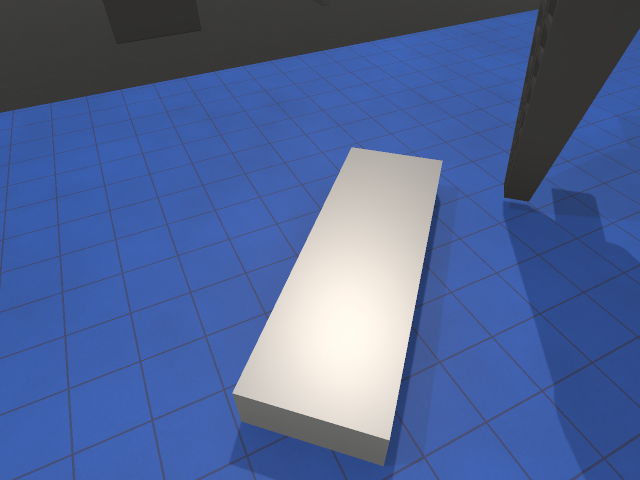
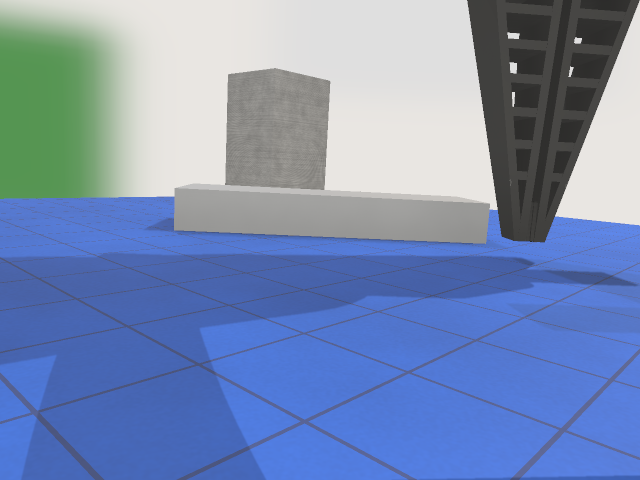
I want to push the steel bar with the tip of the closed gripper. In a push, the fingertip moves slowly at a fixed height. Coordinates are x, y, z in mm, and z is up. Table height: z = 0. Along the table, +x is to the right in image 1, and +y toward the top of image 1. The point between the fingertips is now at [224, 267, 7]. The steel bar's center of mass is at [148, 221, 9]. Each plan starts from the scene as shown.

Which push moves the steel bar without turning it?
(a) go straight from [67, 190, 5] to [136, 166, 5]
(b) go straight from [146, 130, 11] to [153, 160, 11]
(b)

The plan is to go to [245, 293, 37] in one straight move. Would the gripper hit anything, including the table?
No.

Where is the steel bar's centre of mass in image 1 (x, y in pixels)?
[363, 263]
